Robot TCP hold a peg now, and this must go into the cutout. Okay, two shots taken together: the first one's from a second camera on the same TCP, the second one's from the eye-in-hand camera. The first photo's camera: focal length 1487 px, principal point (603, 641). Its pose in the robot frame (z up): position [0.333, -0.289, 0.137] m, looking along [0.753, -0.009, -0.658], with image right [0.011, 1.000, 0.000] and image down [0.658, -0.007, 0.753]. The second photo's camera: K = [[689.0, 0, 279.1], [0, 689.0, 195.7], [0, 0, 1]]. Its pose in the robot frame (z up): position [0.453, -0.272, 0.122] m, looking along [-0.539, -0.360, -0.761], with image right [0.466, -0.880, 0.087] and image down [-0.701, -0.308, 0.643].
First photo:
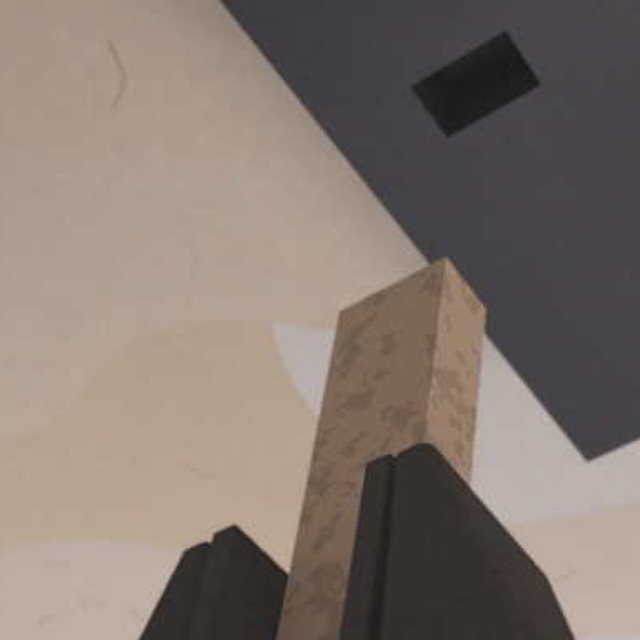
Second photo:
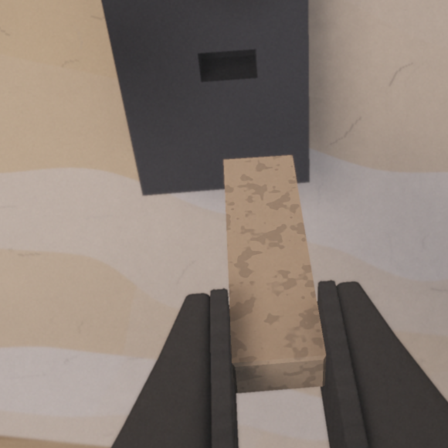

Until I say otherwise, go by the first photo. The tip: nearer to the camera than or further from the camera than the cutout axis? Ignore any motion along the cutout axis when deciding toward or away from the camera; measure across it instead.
further
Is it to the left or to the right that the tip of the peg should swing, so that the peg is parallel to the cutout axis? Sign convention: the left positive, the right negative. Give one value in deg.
0
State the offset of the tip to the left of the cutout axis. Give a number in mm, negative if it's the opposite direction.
2.8
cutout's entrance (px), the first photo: (475, 85)
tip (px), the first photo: (412, 307)
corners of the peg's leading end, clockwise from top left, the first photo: (339, 308), (446, 254), (485, 306), (381, 357)
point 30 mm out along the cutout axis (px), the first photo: (453, 289)
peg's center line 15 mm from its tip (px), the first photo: (394, 440)
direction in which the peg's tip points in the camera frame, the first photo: [0.00, -0.75, 0.66]
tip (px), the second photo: (258, 170)
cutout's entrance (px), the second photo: (228, 65)
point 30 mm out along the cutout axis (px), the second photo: (234, 170)
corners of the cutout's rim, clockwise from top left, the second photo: (197, 53), (255, 49), (257, 78), (201, 82)
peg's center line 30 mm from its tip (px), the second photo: (275, 338)
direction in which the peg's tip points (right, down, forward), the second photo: [-0.09, -0.64, 0.76]
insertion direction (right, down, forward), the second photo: [-0.09, -0.64, 0.76]
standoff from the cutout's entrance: 30.2 mm
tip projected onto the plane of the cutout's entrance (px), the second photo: (247, 65)
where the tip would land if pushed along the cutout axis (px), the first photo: (441, 101)
